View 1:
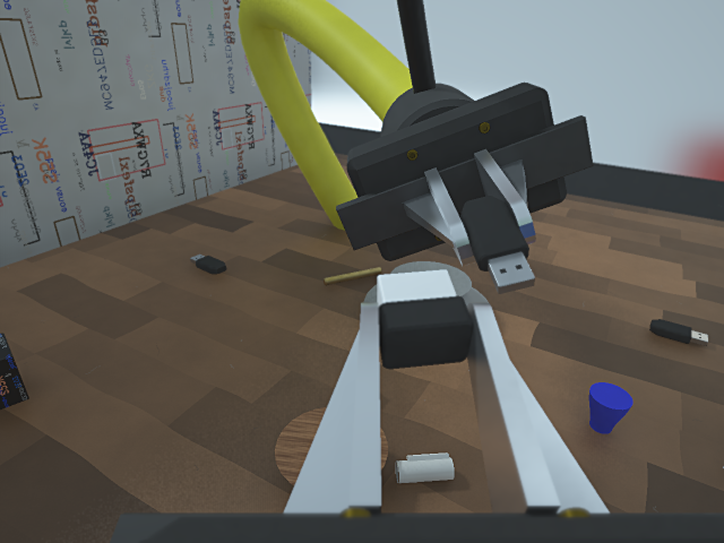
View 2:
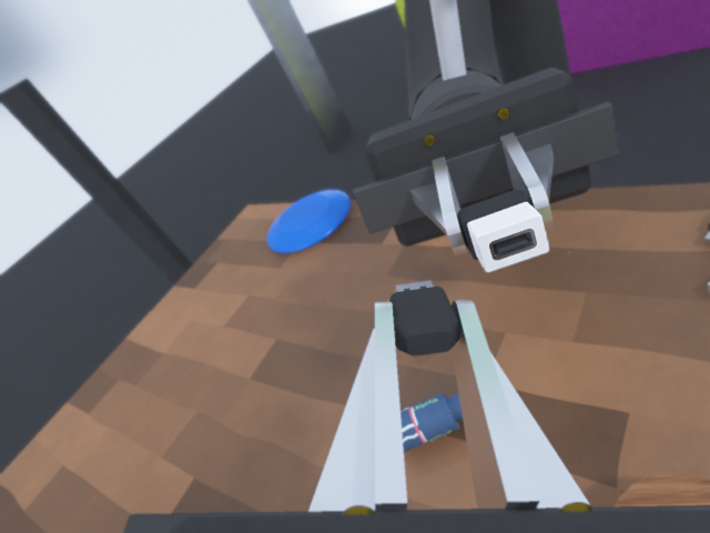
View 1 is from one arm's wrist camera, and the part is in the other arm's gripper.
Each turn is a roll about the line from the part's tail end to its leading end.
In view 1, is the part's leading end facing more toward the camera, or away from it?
toward
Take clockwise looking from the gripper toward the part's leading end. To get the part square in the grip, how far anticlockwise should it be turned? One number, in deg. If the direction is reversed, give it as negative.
-7
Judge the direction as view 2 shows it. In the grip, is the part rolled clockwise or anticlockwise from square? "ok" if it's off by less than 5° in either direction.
anticlockwise
